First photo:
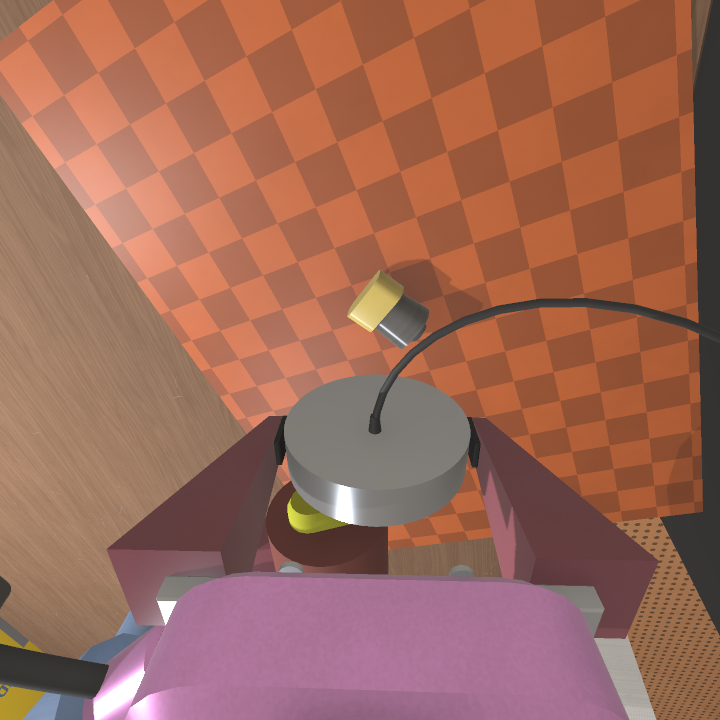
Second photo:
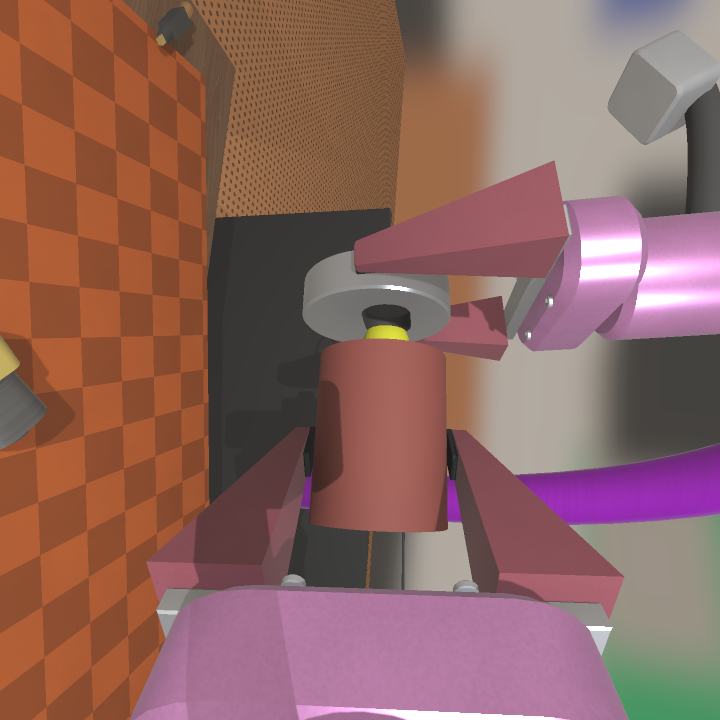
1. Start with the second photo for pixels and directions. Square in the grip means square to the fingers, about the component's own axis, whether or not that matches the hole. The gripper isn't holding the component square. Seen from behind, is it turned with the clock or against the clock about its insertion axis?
It's turned with the clock.
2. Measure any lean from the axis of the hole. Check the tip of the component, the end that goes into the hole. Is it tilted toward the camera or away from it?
Toward the camera
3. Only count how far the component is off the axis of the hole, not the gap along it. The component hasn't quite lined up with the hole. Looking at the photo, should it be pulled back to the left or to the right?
It should be pulled back to the right.
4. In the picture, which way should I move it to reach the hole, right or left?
right
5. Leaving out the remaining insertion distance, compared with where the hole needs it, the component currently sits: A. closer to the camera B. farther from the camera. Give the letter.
A
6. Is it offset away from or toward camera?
Toward
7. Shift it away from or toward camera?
Away
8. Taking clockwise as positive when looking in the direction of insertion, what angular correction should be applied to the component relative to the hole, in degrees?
-16°
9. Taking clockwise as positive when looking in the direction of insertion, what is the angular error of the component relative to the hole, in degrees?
16°
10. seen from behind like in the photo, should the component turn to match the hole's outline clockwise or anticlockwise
anticlockwise
